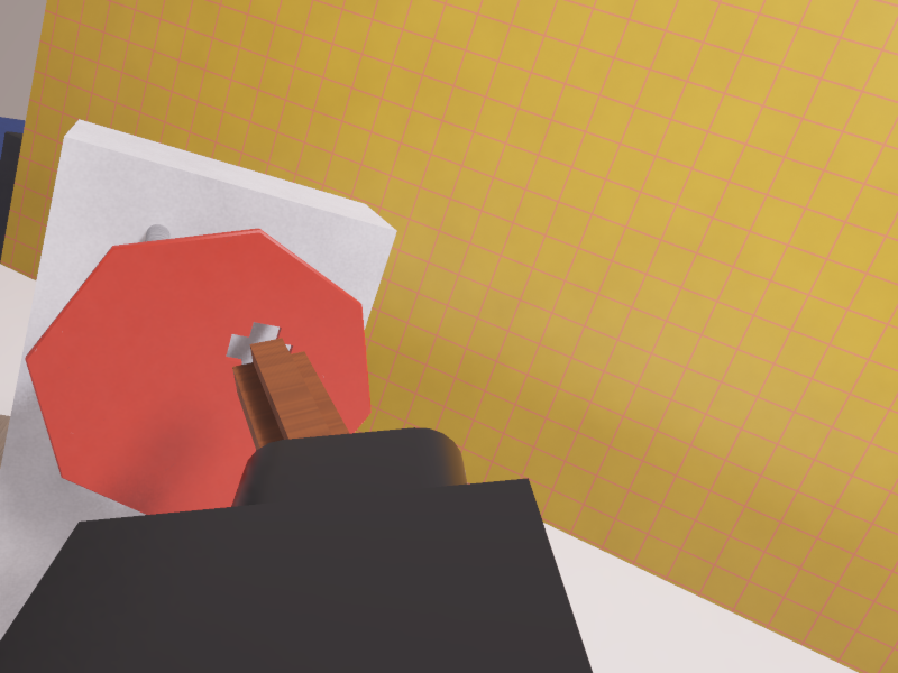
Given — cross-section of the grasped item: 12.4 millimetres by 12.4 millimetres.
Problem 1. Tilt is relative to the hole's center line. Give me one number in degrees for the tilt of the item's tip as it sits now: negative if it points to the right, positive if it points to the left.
+3°
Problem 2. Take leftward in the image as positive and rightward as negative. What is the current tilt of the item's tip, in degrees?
3°
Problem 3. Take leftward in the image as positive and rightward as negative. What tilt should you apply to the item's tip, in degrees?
-3°
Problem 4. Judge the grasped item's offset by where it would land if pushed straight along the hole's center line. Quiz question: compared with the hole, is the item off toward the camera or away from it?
Toward it
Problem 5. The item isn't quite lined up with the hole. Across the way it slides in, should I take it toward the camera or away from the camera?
away
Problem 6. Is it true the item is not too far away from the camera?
Yes
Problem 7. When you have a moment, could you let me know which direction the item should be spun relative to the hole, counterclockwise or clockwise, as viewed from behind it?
Clockwise
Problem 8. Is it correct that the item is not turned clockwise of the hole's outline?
Yes
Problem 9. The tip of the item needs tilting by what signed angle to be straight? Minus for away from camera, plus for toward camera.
-3°
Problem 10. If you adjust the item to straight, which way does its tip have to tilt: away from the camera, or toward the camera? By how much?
Away from the camera, 3 degrees
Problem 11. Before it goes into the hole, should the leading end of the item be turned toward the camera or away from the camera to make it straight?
away
